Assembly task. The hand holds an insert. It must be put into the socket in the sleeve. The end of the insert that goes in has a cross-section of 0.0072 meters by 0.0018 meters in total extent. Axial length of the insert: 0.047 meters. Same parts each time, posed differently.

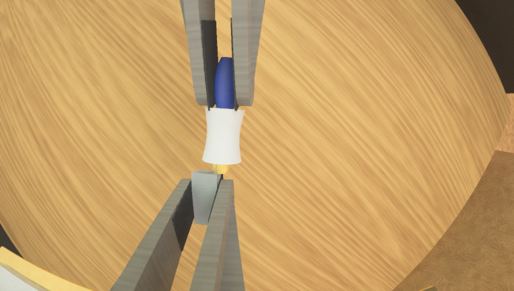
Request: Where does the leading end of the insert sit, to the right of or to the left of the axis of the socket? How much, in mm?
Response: right, 6.4 mm
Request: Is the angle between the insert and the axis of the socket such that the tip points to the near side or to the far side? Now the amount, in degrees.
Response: far side, 1°
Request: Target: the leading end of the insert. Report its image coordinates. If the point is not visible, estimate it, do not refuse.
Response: (221, 173)
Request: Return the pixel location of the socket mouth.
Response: (205, 172)

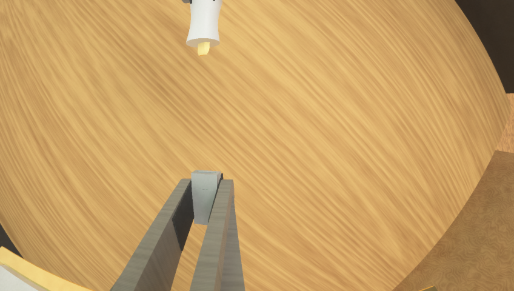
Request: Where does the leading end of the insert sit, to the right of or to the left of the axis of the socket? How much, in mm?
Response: left, 2.3 mm
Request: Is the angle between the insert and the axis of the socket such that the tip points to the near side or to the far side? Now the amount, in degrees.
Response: 0°
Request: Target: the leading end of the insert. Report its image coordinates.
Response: (202, 55)
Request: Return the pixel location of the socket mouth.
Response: (205, 172)
